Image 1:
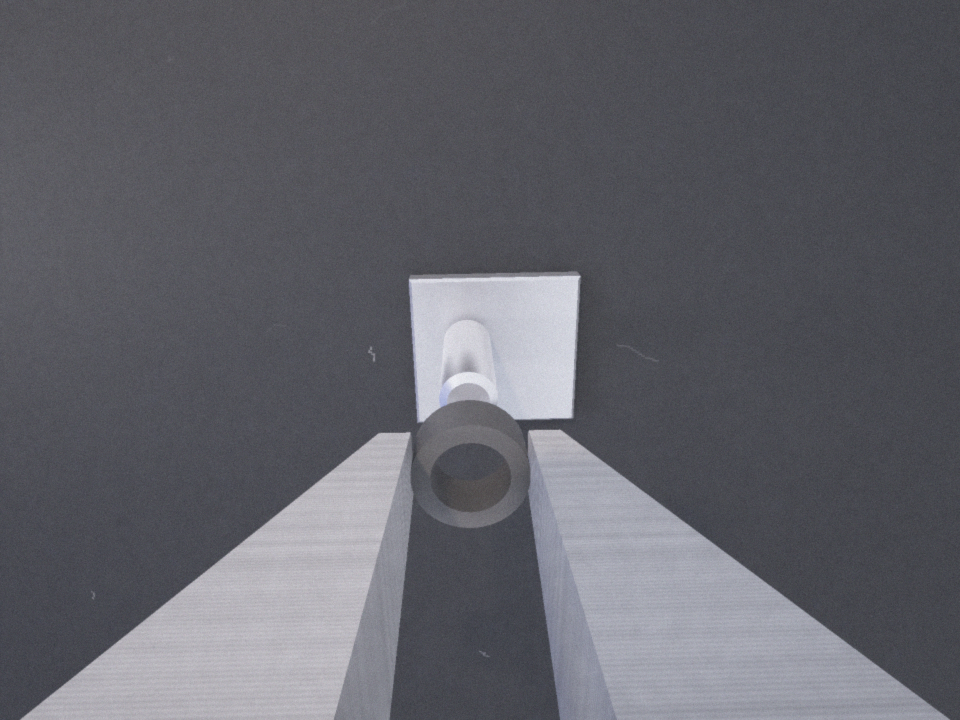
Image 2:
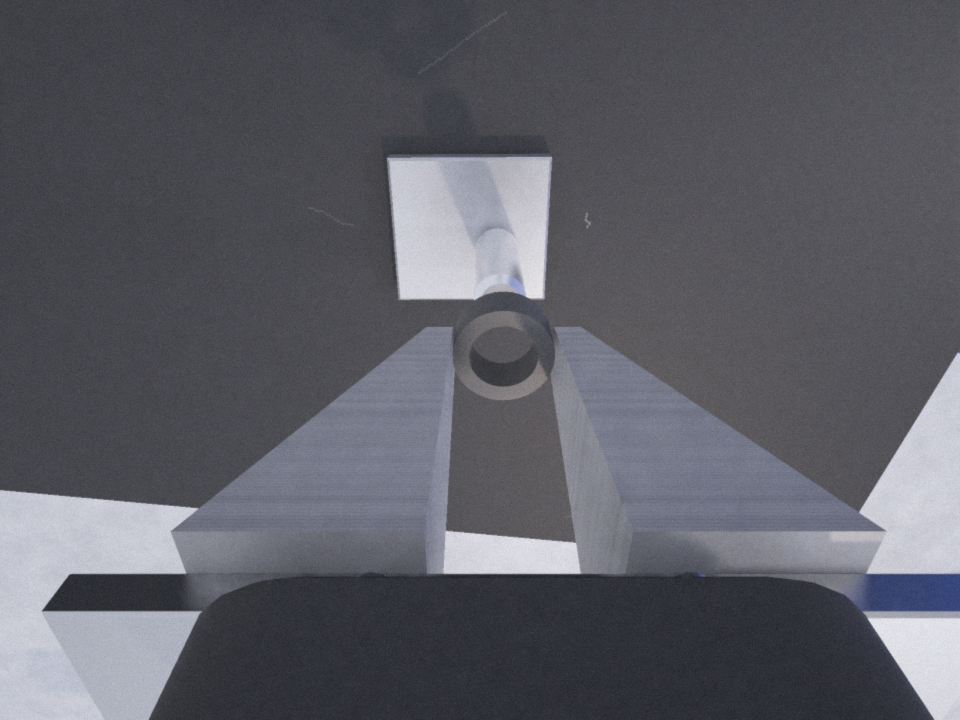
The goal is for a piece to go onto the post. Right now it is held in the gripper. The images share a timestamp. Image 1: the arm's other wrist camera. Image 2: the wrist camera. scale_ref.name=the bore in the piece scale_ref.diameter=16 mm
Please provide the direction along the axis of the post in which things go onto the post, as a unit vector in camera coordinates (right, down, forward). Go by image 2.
[0.00, -0.50, 0.87]
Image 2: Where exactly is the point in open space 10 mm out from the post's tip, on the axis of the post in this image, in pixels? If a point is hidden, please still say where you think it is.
x=501, y=316
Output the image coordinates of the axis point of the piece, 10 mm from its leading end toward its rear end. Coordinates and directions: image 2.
x=503, y=354
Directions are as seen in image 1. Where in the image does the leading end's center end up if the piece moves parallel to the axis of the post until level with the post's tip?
x=468, y=404
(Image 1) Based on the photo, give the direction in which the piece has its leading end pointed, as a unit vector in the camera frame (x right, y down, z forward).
[-0.04, -0.37, 0.93]
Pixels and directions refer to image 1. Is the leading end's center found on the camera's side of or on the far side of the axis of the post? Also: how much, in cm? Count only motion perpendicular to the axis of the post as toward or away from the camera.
far side, 0.05 cm
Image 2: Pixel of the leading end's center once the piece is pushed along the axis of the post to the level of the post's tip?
x=500, y=299
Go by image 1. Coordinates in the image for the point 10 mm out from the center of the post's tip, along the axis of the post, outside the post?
x=469, y=421
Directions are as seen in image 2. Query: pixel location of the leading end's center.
x=502, y=335
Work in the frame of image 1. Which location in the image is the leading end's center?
x=469, y=449
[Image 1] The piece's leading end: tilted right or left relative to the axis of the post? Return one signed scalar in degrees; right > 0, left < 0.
0
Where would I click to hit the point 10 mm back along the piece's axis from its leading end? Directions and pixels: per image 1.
x=470, y=475
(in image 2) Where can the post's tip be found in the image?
x=500, y=301
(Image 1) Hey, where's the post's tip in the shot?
x=468, y=402
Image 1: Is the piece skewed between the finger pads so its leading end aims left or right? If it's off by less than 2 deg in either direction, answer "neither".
neither
